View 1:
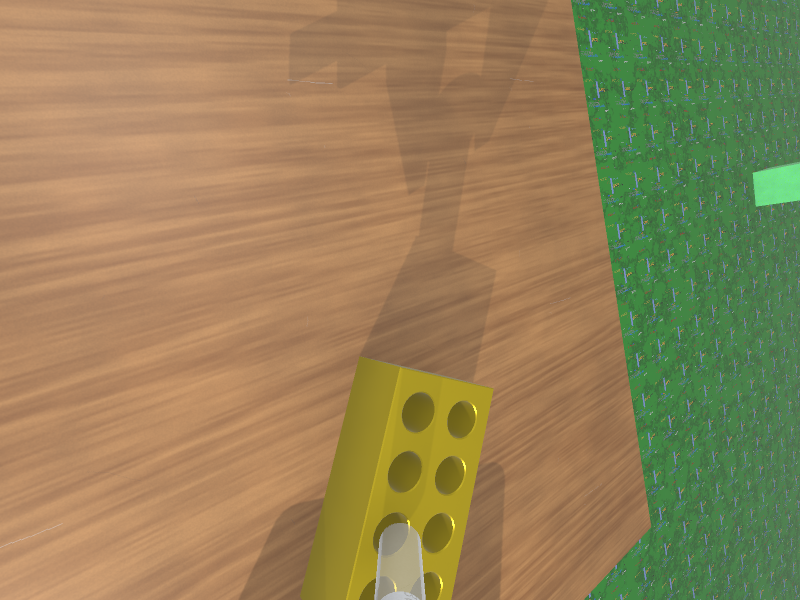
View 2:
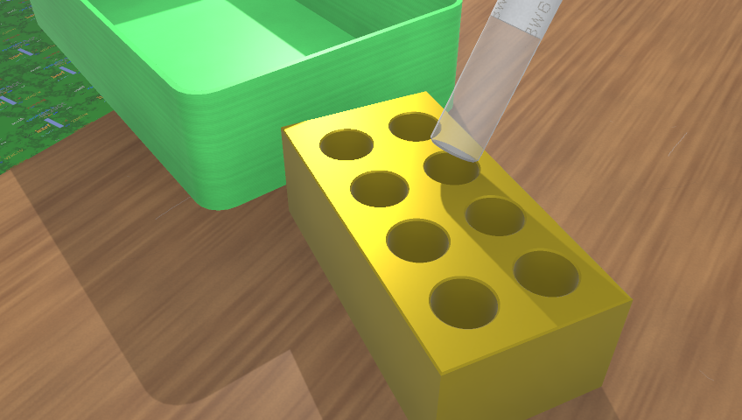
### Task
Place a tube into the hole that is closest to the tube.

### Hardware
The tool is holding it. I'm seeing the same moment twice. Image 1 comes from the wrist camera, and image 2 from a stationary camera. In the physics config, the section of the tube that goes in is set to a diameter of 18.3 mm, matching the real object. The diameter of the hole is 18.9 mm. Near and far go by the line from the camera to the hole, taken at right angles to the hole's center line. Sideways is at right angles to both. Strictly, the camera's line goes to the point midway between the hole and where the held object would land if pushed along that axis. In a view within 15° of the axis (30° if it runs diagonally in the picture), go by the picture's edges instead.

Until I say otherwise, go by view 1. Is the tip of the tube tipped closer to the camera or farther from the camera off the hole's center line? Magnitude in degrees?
farther, 24°

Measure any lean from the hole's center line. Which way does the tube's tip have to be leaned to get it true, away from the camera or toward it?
Toward

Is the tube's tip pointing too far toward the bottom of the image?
No

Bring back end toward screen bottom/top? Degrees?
Toward screen top, 23°
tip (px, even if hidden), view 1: (399, 542)
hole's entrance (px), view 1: (392, 534)
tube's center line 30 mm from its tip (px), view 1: (399, 588)
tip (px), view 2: (453, 150)
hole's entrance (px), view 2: (451, 167)
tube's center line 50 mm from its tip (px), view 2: (523, 12)
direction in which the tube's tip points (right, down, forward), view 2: [-0.42, 0.86, 0.29]
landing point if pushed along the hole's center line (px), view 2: (451, 166)
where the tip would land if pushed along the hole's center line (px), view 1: (391, 534)
